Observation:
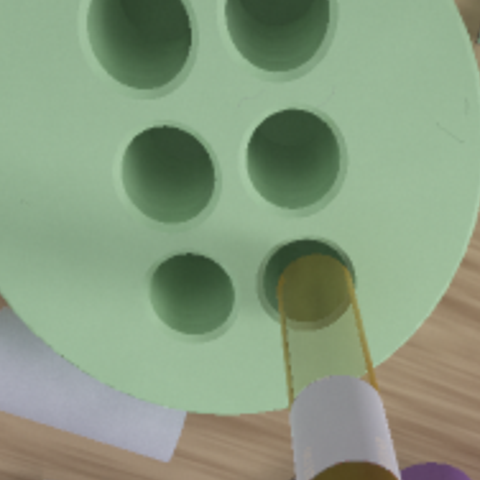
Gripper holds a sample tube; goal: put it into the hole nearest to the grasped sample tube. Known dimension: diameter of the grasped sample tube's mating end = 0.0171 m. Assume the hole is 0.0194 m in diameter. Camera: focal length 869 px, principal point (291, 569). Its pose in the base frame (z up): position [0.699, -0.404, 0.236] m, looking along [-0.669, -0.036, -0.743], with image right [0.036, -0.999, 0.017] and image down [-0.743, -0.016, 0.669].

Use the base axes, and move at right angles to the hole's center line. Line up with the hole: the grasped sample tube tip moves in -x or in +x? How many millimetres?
+x, 0.7 mm
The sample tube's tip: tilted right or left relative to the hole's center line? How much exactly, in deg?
left, 2.3°
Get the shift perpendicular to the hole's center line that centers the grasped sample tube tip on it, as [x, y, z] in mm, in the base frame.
[0.7, 2.0, 0.0]
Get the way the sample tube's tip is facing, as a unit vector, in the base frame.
[0.04, 0.04, -1.00]
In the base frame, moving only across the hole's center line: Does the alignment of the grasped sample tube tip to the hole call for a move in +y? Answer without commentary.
yes
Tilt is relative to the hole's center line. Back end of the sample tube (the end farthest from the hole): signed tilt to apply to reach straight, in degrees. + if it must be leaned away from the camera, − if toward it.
-2.3°
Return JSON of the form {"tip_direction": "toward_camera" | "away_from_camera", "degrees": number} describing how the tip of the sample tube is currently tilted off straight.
{"tip_direction": "toward_camera", "degrees": 2.3}
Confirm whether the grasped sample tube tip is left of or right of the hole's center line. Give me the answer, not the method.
right
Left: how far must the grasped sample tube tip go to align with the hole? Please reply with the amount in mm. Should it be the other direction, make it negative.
1.9
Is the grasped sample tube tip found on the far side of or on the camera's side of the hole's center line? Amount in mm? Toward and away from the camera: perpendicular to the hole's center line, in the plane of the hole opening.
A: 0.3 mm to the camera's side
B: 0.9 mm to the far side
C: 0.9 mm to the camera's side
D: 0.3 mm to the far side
B
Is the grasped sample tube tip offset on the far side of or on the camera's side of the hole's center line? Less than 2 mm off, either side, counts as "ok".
ok
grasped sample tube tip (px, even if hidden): (314, 289)
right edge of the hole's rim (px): (349, 280)
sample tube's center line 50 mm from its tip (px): (336, 416)
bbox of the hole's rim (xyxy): [262, 241, 349, 325]
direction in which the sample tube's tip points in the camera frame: [-0.06, -0.70, 0.72]
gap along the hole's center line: 0.6 mm
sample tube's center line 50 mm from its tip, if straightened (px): (325, 407)
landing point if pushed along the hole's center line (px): (314, 288)
